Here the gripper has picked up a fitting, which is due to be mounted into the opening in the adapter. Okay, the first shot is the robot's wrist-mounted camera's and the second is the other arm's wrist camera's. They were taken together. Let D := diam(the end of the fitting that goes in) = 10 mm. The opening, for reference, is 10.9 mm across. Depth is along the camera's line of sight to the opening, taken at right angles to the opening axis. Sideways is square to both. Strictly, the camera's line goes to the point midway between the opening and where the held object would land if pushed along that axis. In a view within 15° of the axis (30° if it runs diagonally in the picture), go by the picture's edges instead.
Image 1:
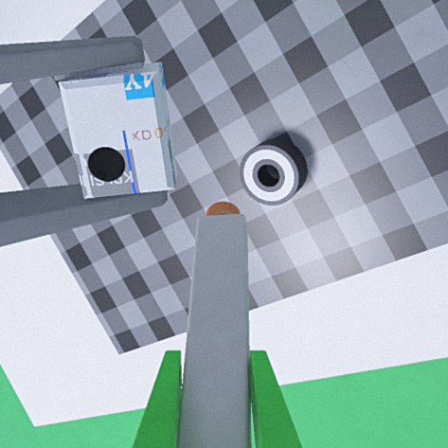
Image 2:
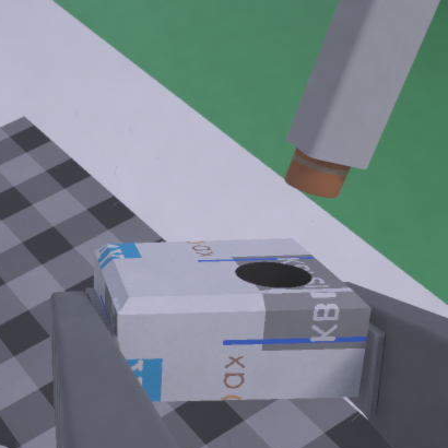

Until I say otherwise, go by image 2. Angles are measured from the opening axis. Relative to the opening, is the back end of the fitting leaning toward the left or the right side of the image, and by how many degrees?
Toward the right side, 14.8 degrees
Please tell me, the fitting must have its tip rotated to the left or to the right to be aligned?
To the right.
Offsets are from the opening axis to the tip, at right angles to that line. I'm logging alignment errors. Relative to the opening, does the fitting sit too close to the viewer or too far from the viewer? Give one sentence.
It sits too far from the viewer.
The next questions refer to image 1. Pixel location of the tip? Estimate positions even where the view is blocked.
[223, 213]
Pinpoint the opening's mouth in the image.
[106, 164]
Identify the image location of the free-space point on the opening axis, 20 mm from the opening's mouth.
[92, 192]
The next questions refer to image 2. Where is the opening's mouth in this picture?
[273, 274]
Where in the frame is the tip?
[310, 188]
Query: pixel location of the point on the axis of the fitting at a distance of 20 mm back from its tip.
[353, 83]
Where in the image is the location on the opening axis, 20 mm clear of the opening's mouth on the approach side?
[285, 142]
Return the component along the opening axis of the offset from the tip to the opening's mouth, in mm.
4.4
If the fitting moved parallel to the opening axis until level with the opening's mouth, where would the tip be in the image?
[308, 210]
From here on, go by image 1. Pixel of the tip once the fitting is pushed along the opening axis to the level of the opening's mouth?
[223, 207]
